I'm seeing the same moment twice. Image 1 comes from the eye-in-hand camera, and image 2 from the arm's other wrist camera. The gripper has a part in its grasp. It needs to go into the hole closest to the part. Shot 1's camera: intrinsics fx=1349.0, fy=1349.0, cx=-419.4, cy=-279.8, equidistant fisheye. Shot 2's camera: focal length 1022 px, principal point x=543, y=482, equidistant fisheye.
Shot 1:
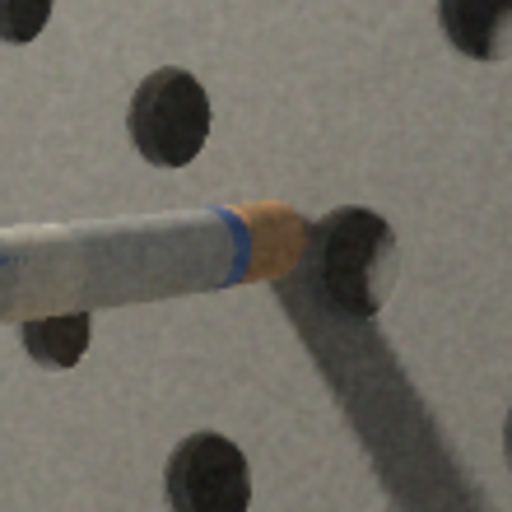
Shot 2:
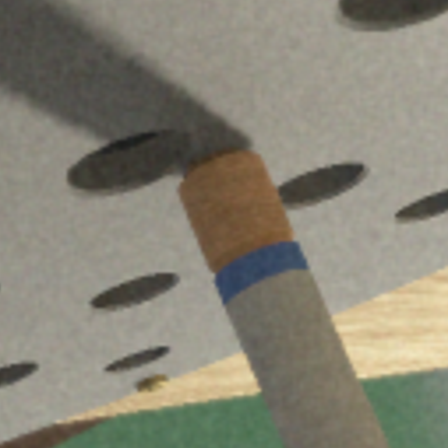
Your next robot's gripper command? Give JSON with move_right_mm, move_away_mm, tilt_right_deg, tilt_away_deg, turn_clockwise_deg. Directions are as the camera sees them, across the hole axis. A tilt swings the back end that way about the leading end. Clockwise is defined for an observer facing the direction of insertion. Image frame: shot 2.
{"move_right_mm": -6.3, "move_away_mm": -4.9, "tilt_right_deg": -4, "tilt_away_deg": 2, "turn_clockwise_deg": 0}
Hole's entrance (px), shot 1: x=350, y=265
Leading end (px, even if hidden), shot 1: x=279, y=238
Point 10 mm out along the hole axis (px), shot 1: x=291, y=273
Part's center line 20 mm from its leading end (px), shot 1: x=135, y=260
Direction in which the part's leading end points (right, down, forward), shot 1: [0.91, 0.16, 0.39]
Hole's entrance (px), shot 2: x=130, y=165
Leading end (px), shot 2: x=215, y=164
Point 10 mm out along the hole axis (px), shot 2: x=168, y=286
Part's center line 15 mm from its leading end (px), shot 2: x=286, y=331
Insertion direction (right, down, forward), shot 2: [-0.34, -0.94, -0.05]
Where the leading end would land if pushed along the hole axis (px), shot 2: x=214, y=160
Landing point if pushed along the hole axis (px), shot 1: x=281, y=238

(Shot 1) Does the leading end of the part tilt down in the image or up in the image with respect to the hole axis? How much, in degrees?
3° up

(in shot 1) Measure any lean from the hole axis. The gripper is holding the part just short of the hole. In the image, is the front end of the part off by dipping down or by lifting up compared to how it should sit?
up
